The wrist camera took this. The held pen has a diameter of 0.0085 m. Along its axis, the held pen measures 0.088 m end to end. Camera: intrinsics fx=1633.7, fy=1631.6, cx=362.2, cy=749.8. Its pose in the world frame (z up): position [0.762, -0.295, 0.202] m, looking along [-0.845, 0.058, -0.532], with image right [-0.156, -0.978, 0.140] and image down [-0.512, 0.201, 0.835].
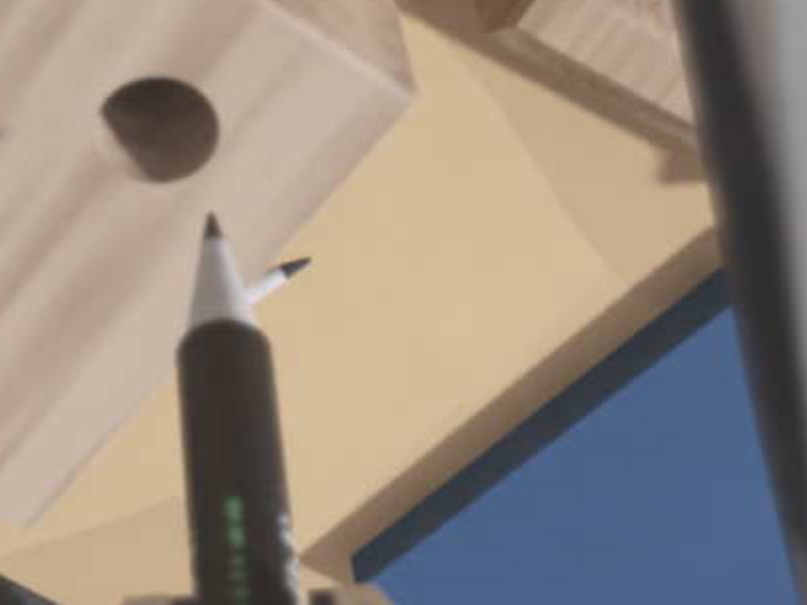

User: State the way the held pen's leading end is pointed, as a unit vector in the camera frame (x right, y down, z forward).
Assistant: [-0.11, -0.84, 0.53]
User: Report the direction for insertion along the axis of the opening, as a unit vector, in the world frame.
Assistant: [0.00, 0.00, -1.00]
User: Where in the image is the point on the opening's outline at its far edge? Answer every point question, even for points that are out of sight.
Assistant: (164, 183)
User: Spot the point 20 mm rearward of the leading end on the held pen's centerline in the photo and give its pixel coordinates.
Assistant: (225, 368)
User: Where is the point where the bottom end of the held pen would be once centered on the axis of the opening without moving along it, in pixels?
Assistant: (167, 219)
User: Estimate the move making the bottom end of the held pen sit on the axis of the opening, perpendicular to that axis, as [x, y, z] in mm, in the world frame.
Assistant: [0.6, 4.0, 0.0]
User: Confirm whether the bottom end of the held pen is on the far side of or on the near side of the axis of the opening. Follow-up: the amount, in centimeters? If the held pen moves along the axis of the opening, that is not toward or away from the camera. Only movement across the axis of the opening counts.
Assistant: 0.01 cm to the far side
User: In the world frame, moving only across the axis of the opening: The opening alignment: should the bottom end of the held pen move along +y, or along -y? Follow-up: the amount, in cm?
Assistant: 0.40 cm +y
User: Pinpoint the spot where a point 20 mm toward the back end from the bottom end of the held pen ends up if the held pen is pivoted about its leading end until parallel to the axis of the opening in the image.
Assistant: (231, 367)
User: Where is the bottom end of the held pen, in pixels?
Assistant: (211, 215)
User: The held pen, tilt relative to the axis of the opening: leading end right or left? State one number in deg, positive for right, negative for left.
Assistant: +2
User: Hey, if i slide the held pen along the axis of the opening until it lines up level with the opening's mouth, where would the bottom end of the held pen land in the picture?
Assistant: (199, 128)
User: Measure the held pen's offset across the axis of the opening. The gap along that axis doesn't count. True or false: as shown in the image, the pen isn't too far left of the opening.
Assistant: True
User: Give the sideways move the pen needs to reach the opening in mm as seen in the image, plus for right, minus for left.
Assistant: -4.1 mm
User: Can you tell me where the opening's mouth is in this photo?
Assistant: (157, 132)
